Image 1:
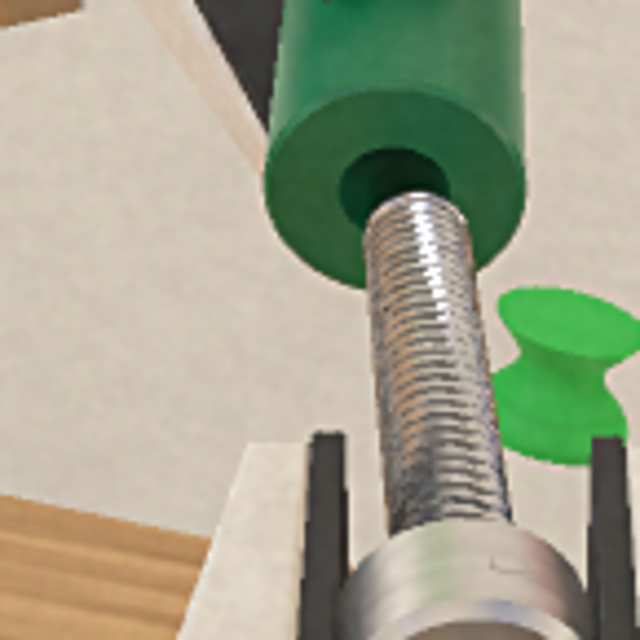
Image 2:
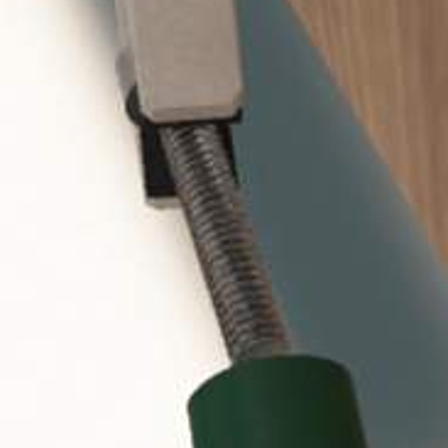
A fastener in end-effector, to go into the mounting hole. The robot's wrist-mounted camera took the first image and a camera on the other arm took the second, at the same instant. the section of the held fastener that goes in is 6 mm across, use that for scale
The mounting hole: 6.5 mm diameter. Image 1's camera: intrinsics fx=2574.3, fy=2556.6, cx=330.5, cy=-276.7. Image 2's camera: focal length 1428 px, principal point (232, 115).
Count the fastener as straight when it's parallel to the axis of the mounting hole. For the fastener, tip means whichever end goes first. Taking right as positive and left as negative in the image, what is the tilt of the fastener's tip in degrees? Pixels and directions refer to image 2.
7°

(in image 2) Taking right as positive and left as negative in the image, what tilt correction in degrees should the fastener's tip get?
-7°

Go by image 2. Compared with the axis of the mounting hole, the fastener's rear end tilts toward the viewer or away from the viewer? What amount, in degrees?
4° away

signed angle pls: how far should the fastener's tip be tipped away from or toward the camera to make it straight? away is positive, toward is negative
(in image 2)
+4°

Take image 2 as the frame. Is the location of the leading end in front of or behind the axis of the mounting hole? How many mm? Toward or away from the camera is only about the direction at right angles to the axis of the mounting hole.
1.3 mm behind

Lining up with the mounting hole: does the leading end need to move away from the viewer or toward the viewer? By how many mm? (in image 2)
1.3 mm toward

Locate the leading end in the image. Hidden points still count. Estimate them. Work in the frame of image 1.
(416, 235)

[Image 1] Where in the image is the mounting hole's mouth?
(394, 193)

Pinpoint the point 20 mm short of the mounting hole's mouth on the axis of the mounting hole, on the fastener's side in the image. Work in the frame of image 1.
(383, 430)

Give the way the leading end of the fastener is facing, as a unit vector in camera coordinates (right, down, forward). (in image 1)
[-0.03, -0.34, 0.94]

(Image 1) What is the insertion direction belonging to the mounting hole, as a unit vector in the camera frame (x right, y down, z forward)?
[0.05, -0.43, 0.90]

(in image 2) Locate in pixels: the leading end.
(261, 358)

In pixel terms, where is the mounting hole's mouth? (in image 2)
(268, 391)

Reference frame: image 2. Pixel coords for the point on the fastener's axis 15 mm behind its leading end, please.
(220, 230)

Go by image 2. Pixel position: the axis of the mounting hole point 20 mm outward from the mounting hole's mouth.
(234, 203)

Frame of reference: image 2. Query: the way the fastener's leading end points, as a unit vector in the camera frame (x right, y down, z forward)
[0.26, 0.74, -0.62]

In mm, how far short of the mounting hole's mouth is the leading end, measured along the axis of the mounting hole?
3.9 mm

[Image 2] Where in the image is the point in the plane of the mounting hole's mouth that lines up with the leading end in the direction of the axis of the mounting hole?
(268, 397)

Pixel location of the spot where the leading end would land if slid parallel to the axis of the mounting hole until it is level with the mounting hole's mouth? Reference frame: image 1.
(417, 194)
